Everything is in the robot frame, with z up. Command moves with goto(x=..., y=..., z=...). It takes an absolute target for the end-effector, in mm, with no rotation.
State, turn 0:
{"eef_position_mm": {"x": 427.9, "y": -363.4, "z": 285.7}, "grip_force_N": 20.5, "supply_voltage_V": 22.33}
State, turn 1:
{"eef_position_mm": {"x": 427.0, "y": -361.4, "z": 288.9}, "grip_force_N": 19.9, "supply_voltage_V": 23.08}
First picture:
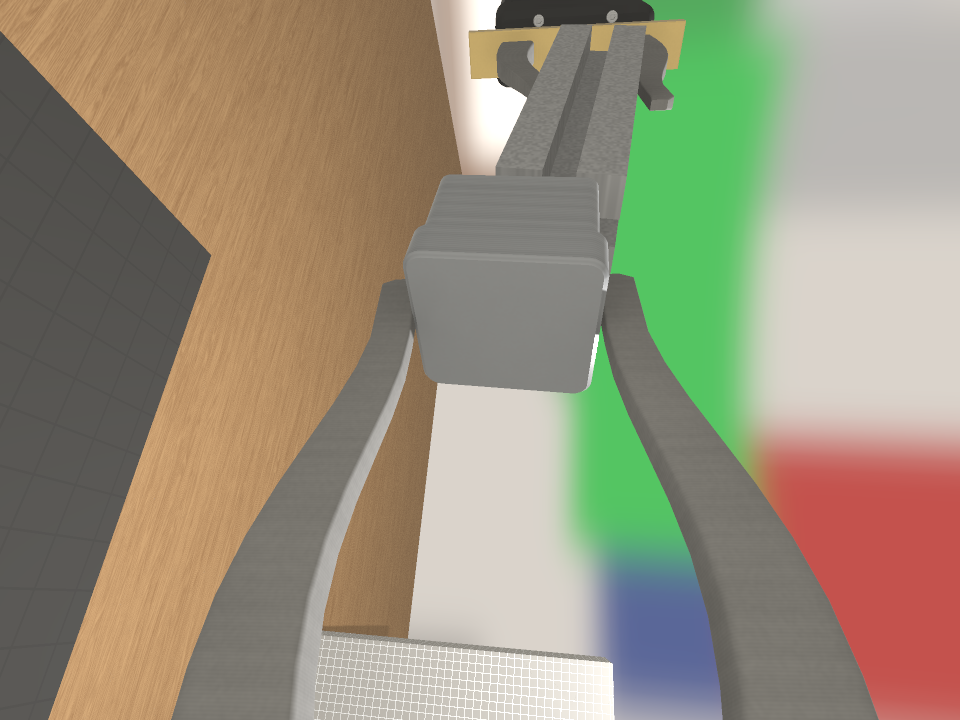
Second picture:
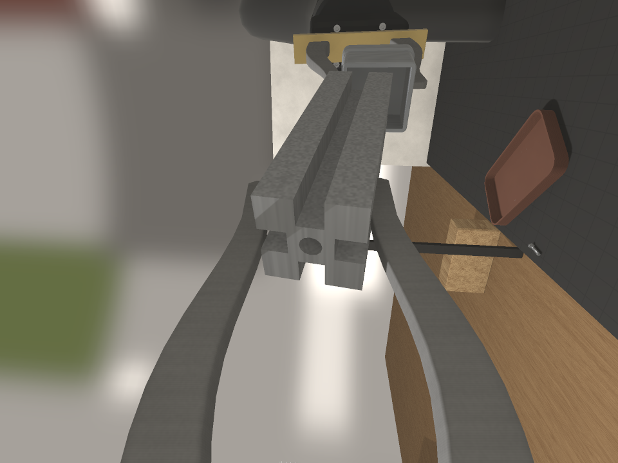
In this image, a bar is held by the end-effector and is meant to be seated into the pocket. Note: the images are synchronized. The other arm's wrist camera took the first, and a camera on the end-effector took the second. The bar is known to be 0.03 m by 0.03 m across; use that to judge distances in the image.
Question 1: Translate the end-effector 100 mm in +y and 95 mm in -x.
goto(x=332.0, y=-261.4, z=288.9)
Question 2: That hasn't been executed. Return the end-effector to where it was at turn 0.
goto(x=427.9, y=-363.4, z=285.7)
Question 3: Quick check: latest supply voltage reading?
23.08 V
